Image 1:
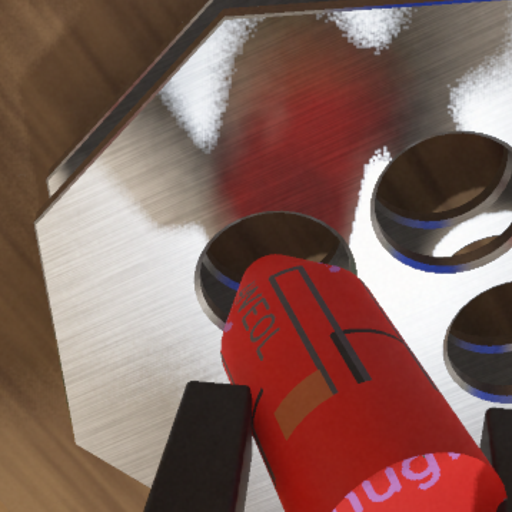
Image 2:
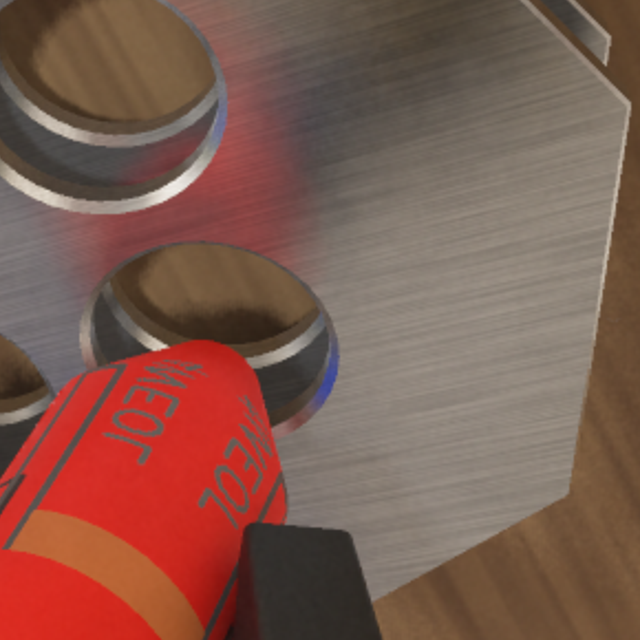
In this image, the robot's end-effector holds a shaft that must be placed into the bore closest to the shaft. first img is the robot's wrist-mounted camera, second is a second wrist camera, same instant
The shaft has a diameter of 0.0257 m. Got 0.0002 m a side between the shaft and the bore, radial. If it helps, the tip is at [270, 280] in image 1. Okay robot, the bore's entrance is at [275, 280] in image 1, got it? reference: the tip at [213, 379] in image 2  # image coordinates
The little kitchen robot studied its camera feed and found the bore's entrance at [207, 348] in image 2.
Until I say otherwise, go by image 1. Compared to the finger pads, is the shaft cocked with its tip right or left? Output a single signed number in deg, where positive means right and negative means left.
-23

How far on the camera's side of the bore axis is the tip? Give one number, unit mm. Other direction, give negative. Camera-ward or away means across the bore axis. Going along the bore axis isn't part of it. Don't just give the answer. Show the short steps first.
Image 1: tip at [270, 280], bore at [275, 280]
Image 2: tip at [213, 379], bore at [207, 348]
Let g be the gap along the axis, d the offset away from image 1's camera, and s the offset to the right in image 1
s ≈ -0.9 mm
In image 1 it looks 0.0 mm out along the axis: 0.59 g + 0.81 d = 0.0
In image 2 it looks 3.2 mm out along the axis: 0.61 g - 0.79 d + 0.07 s = 3.2
Solving: g = 2.8 mm, d = -2.0 mm
Final answer: 2.0

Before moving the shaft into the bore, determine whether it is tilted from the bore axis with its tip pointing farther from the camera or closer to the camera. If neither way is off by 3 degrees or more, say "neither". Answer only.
neither
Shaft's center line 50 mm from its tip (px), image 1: [389, 496]
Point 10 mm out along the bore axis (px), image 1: [279, 316]
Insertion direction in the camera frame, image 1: [-0.05, -0.43, 0.90]
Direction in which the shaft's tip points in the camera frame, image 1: [-0.30, -0.39, 0.87]
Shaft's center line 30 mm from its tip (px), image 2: [108, 568]
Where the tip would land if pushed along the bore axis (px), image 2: [215, 364]
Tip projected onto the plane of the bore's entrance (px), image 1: [269, 271]

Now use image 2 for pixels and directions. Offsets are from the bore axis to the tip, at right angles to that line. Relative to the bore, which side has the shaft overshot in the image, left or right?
Right

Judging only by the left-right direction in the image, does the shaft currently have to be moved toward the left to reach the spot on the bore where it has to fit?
Yes
